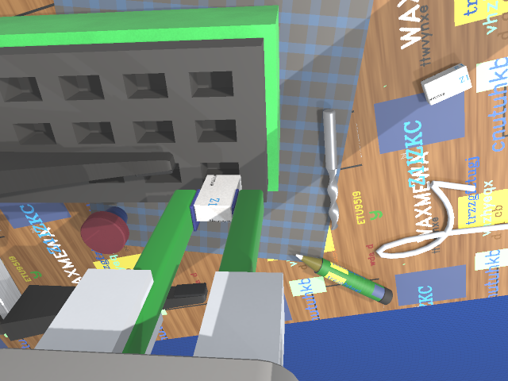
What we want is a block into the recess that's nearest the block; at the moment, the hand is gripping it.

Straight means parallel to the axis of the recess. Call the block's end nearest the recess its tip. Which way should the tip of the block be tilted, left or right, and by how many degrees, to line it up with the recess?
Left, 2 degrees
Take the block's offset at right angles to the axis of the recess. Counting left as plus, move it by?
3.5 mm
